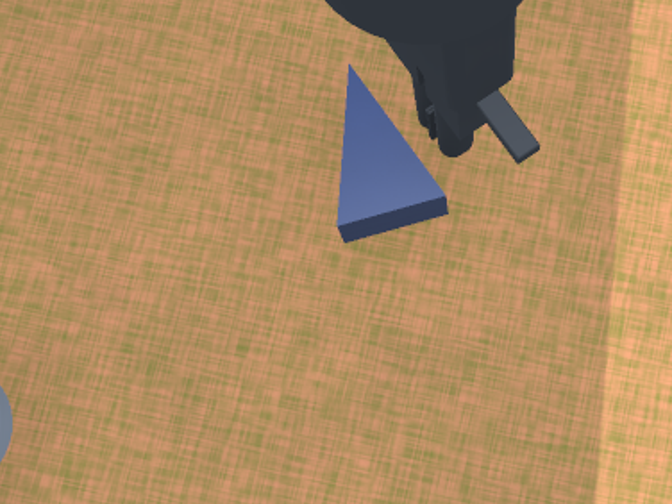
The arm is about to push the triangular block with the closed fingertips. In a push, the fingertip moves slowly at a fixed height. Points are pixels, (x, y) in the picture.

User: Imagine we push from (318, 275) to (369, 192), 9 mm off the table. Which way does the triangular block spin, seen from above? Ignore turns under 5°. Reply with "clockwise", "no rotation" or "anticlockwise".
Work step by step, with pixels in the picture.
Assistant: In the picture, it goes mostly up.
The center of mass is at (379, 171).
The push's line passes through the center of mass.
Pushing up, through the center of mass, slides it with almost no turn.
Answer: no rotation
